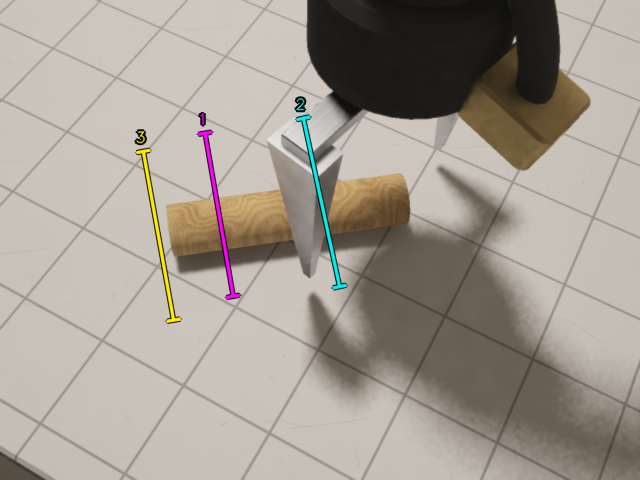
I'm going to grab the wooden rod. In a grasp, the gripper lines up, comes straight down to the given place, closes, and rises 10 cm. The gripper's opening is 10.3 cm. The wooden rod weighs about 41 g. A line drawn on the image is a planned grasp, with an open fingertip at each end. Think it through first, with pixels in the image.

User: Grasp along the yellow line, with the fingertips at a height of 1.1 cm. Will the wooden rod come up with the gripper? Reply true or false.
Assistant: Open fingertips: [143, 151] and [173, 320]
Way in: clear.
Between the pads: nothing. They close 0.3 cm to the side of it.
Answer: false
